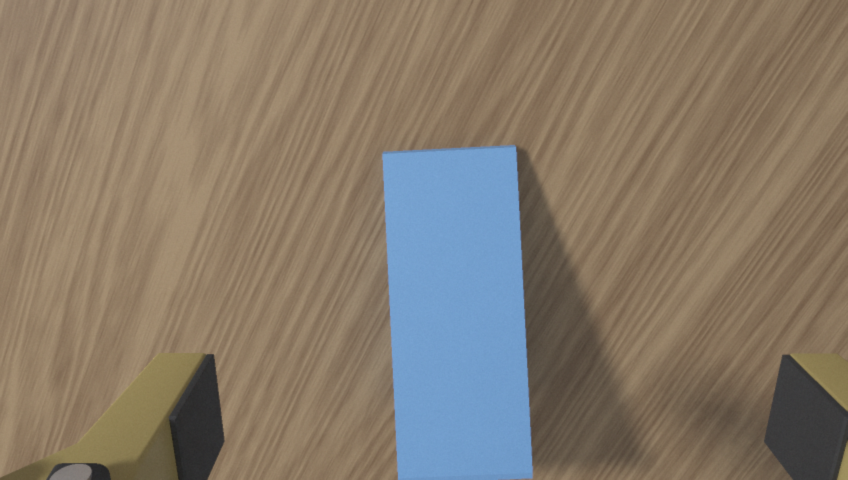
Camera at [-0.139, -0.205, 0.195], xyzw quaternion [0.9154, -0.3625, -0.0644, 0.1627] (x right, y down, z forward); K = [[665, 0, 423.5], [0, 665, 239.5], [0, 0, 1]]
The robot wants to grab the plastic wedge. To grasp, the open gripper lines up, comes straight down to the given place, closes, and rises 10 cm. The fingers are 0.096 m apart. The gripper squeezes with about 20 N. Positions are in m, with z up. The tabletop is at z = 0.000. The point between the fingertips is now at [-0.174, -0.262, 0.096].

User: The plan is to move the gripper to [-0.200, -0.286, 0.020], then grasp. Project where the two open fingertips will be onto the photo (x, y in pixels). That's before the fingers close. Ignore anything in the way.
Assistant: [299, 353] and [619, 353]

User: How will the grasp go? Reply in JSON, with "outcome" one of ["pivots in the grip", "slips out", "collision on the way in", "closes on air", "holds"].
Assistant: {"outcome": "holds"}
